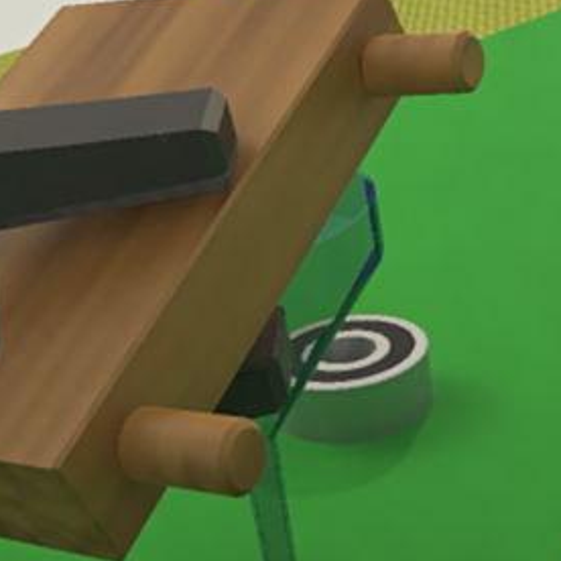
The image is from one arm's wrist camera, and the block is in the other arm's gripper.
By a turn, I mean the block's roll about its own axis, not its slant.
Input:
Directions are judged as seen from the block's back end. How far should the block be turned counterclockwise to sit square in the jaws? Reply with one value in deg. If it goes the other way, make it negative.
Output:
16
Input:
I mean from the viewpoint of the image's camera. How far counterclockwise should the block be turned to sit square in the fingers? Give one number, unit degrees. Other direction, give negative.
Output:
-16
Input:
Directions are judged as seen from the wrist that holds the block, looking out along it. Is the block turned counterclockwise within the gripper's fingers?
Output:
No
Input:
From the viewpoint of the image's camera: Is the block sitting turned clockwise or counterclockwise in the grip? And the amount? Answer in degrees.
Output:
16° counterclockwise
